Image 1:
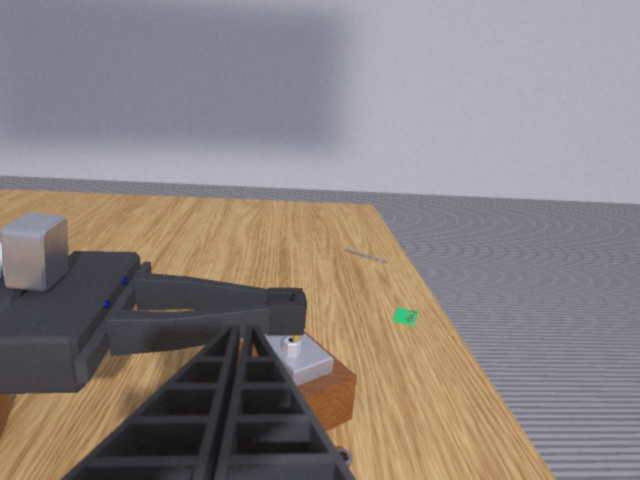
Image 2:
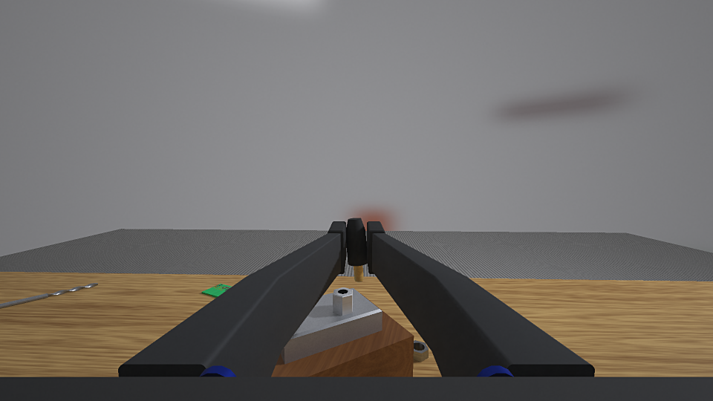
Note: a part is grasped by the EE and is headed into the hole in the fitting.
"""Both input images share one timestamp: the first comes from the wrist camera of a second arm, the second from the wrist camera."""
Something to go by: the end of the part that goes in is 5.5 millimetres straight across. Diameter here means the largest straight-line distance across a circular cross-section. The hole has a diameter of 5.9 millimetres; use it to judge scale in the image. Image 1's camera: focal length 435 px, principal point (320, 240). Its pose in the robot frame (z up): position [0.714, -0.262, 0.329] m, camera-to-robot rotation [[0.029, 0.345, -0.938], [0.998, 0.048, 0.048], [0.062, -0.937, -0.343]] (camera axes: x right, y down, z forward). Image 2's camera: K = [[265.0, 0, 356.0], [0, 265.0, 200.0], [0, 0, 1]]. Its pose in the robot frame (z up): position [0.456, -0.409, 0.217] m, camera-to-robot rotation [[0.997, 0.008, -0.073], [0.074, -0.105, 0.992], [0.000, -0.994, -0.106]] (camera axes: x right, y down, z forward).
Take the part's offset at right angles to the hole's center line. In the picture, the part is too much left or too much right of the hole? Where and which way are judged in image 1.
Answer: Too much right
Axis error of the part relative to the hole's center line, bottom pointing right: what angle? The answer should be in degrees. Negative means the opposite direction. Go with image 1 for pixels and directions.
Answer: -1.4
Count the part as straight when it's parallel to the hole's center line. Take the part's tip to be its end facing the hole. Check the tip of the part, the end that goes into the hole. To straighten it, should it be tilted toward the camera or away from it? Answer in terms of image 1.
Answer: Away from it
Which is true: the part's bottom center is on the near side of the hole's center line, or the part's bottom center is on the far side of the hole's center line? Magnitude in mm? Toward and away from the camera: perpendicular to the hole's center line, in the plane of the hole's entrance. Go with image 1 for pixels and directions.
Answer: Near side, 9.3 mm
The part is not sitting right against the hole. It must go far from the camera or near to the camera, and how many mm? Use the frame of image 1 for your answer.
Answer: Far from the camera, by 9.3 mm.
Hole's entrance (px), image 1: (292, 340)
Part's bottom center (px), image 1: (295, 341)
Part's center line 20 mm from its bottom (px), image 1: (297, 315)
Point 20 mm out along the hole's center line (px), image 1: (293, 316)
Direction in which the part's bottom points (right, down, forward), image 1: [-0.08, 0.96, 0.27]
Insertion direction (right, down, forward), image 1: [-0.06, 0.94, 0.34]
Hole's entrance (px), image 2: (343, 291)
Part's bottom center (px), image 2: (359, 281)
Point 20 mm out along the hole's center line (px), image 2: (342, 258)
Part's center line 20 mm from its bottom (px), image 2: (356, 247)
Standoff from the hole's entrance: 5.4 mm
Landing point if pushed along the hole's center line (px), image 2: (359, 290)
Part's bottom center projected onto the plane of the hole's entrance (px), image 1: (295, 347)
